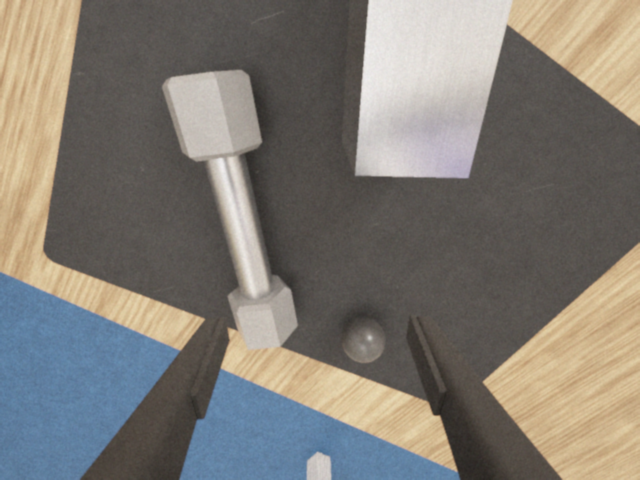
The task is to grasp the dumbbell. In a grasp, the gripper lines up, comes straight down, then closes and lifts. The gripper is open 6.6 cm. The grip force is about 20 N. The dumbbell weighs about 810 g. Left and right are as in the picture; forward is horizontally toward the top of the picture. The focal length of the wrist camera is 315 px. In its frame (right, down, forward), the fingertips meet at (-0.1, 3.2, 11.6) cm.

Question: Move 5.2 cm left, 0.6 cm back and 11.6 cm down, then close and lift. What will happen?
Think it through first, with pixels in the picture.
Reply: Open fingertips: (195, 218) and (290, 217)
Their height above the table: 0.6 cm
Way in: clear.
The fingers overlap it by 2.7 cm from their tips.
Width at the pads: 2.5 cm
Once gripped, the pads press on it about 5° from head-on.
Weight: about 810 g
Center of mass: (242, 228), 0.2 cm horizontally from the middle of where it's gripped
The pads can hold that.
Answer: It's held firmly, and lifts cleanly.
